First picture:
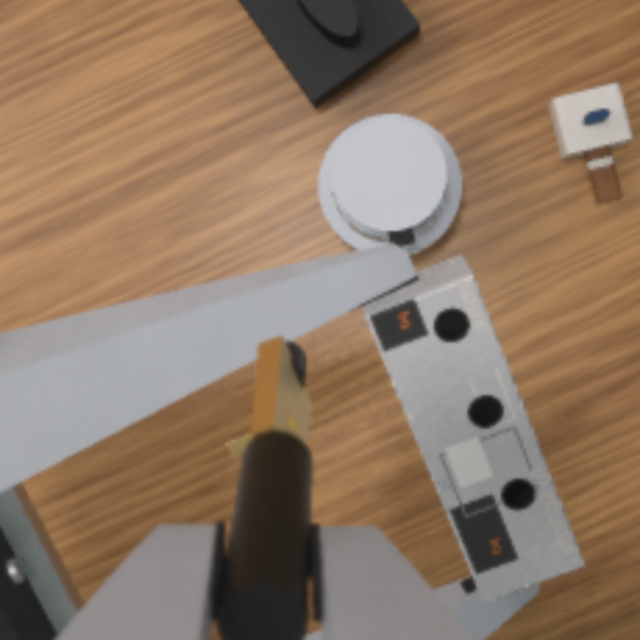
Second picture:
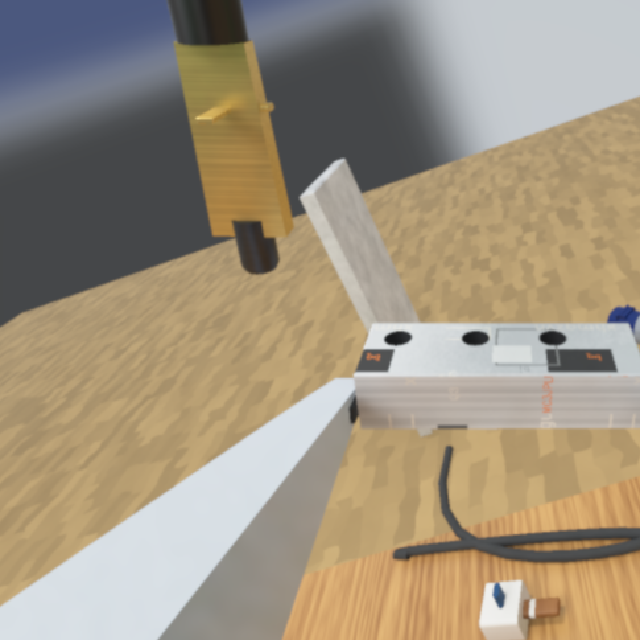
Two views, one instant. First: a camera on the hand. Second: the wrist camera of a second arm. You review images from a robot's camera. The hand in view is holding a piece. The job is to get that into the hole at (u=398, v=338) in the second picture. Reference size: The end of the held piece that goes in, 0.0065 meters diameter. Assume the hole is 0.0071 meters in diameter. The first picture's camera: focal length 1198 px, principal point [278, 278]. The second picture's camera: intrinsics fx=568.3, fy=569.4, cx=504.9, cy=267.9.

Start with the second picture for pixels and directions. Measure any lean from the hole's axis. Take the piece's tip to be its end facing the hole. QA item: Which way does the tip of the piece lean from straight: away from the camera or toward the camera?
The tip leans 3° away from the camera.
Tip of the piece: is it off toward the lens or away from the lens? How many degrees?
Away from the lens, 3°
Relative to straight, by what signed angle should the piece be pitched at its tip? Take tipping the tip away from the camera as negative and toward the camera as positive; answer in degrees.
+3°
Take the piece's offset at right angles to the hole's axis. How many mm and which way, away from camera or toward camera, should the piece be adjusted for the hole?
20.9 mm away from the camera.
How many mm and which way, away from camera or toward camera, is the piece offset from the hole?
20.9 mm toward the camera.
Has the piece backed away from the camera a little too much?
No
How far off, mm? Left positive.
25.2 mm
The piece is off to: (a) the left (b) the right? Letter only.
a
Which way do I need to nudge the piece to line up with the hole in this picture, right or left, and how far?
Right, 25.2 mm
